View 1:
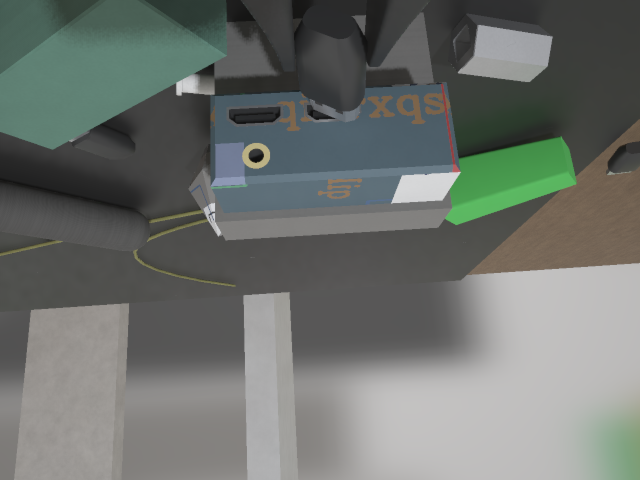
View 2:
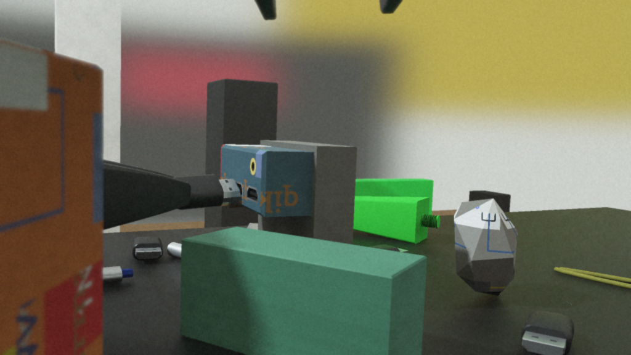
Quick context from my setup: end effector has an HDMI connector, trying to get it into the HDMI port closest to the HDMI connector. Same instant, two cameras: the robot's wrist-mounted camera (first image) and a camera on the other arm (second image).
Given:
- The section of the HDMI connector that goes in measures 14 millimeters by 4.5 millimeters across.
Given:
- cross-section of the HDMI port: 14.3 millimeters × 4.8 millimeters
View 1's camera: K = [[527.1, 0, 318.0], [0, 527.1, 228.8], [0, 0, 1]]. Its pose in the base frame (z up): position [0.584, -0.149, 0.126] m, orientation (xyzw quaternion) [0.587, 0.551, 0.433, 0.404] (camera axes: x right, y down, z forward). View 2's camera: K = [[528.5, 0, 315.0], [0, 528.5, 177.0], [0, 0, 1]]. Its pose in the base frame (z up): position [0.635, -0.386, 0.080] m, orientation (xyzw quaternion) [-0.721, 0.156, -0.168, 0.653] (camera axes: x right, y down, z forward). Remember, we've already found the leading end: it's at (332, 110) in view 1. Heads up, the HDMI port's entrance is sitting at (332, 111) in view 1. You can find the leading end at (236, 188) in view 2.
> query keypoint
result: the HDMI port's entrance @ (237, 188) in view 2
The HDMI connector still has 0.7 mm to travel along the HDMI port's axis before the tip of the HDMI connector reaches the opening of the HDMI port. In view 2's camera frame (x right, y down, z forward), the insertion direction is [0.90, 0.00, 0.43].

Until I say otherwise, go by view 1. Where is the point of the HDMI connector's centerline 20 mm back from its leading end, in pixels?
(331, 63)

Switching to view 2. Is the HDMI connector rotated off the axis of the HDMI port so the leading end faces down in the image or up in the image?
Up

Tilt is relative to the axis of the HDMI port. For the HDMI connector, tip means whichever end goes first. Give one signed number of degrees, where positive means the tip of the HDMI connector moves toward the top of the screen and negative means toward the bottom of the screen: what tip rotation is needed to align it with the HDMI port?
-4

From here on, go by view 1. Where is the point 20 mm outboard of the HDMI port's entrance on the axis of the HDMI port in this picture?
(335, 69)

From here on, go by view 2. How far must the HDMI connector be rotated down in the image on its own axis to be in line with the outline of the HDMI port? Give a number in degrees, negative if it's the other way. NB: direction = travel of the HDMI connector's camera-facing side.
-31

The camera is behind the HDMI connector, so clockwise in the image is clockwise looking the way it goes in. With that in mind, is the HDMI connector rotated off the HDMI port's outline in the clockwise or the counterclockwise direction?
It's rotated off in the clockwise direction.

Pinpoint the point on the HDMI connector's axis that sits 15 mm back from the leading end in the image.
(206, 190)

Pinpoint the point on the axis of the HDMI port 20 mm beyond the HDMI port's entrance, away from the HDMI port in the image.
(196, 188)

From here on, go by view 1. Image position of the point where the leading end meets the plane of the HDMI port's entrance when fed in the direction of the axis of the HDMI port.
(332, 111)

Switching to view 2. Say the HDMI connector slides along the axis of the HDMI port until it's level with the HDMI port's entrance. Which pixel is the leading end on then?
(237, 188)

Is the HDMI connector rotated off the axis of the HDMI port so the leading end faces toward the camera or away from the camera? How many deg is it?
2 degrees away
